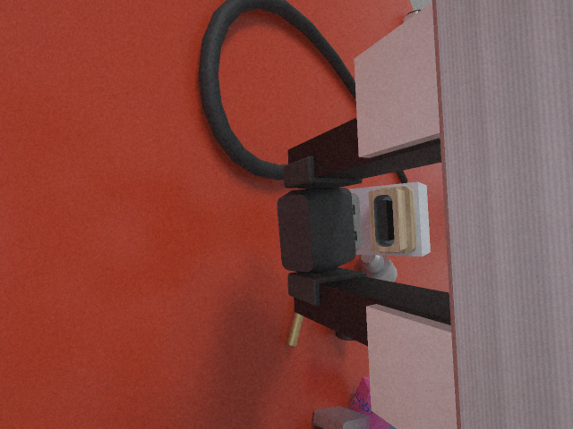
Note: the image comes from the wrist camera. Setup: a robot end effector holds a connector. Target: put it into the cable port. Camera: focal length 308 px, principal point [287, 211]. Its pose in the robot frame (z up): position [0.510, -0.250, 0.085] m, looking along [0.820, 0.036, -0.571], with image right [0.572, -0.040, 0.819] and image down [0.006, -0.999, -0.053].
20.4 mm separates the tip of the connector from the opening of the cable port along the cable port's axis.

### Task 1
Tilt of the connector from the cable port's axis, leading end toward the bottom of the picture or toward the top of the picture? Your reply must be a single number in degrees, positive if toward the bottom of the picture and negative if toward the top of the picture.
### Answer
-4
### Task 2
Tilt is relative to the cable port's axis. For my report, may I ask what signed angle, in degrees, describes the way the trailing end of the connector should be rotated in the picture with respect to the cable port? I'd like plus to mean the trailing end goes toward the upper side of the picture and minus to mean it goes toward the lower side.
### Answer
+4°
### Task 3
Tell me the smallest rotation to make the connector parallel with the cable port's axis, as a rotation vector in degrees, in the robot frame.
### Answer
[0, 3, -4]
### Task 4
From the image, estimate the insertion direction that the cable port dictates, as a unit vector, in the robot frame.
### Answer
[1.00, 0.00, 0.00]
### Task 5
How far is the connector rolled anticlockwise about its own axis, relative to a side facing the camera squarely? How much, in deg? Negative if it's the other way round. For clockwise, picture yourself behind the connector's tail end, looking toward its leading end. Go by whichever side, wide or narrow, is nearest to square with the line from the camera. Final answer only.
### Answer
-9
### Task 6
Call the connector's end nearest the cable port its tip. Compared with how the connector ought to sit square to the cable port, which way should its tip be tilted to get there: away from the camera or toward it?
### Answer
Away from the camera
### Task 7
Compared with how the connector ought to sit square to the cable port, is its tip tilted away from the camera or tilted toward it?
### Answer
Toward it
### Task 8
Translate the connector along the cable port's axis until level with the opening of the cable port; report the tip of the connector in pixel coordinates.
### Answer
[370, 220]
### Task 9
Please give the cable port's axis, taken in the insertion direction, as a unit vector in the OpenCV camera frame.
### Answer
[0.57, 0.01, 0.82]
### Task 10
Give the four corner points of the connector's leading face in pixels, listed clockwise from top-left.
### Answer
[340, 194], [358, 192], [363, 250], [344, 249]
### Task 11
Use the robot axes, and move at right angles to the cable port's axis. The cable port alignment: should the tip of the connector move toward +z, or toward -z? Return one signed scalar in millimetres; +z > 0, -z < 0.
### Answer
5.8
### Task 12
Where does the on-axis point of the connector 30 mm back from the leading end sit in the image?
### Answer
[307, 230]
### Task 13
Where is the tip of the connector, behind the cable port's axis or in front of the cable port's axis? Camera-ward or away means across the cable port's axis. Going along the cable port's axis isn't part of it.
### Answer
behind
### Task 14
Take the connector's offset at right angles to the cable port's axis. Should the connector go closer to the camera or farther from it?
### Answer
Closer
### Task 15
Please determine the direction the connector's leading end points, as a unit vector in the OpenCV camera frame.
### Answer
[0.61, -0.07, 0.79]
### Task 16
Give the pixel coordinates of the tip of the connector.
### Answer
[351, 221]
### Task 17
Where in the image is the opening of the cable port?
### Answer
[383, 220]
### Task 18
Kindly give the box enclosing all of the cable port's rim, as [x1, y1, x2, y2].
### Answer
[373, 194, 394, 246]
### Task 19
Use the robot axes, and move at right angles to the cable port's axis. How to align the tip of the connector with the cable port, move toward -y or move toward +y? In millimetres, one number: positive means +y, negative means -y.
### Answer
-0.1
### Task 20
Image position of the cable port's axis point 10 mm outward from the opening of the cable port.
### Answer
[375, 221]
